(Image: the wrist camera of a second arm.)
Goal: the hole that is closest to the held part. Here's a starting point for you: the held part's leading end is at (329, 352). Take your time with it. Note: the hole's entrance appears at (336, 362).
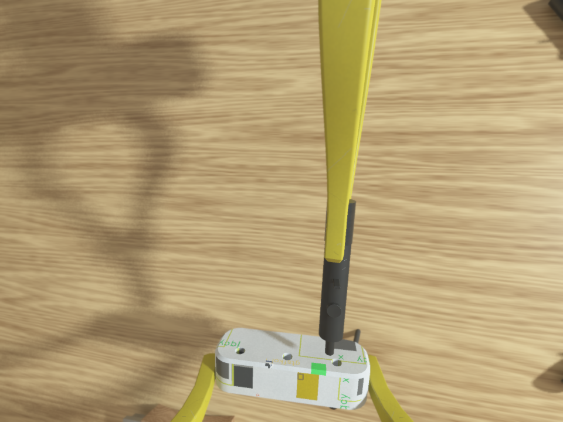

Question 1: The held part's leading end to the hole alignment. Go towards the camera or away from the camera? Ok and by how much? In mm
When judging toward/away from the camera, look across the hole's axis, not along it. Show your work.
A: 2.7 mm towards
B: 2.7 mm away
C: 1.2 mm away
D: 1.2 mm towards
Tip at (329, 352), hole at (336, 362)
Gap along the axis ≈ 6.2 mm
Pushed straight in, it lands at (328, 365)
Its miss has a component of 4.7 px towards the camera
Scale that way ≈ 1.72 px/mm
Offset = 4.7 / 1.72 = 2.7 mm
So: B
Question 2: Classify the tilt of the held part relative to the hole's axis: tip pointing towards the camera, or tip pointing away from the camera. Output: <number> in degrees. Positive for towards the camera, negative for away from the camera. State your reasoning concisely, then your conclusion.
If it were straight, the held part would be seen about 52° from end-on
It's seen about 52° from end-on
Its back end leans 52 - 52 = 0°
So: 0
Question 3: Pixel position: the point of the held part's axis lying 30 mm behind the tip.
(334, 285)
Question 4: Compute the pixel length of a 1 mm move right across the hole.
2.5
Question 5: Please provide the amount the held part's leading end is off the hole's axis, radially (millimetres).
4.3 mm
